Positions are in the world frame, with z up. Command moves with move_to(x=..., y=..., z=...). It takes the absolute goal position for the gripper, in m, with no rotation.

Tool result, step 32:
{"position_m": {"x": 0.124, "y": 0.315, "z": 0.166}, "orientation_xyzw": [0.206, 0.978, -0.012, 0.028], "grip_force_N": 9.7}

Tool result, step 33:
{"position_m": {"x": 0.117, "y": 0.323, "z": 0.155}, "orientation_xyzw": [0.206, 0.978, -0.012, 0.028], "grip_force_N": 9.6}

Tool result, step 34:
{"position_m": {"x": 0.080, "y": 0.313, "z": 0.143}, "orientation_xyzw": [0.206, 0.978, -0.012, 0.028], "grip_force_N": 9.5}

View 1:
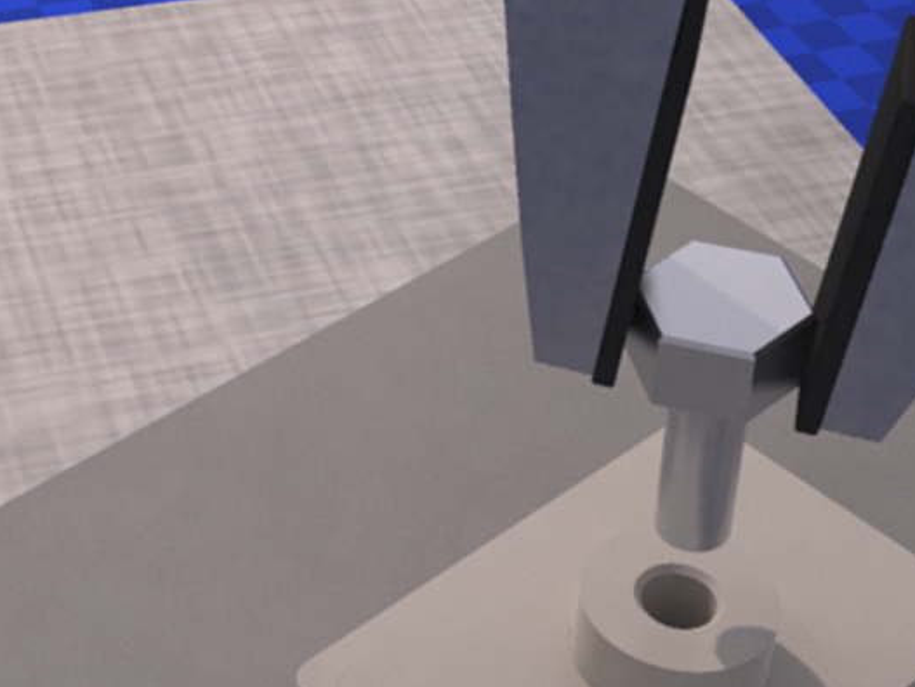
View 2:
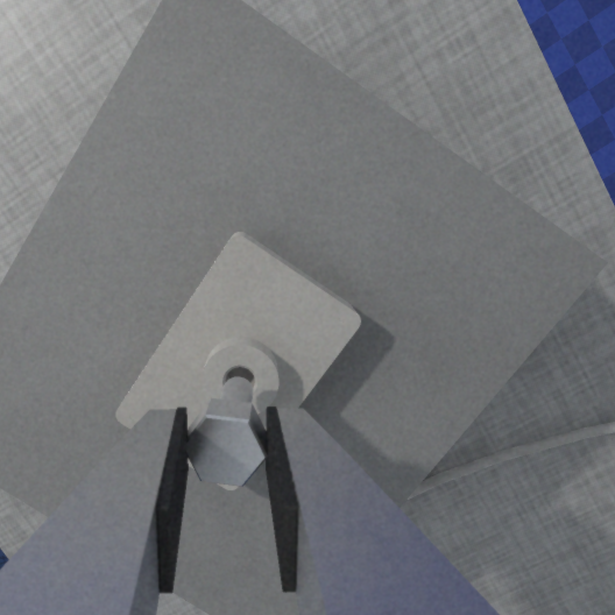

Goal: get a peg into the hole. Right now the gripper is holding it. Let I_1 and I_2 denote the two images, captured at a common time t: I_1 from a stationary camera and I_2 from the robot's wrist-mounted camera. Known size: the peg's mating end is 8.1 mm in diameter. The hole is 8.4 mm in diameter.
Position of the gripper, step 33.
{"x": 0.117, "y": 0.323, "z": 0.155}
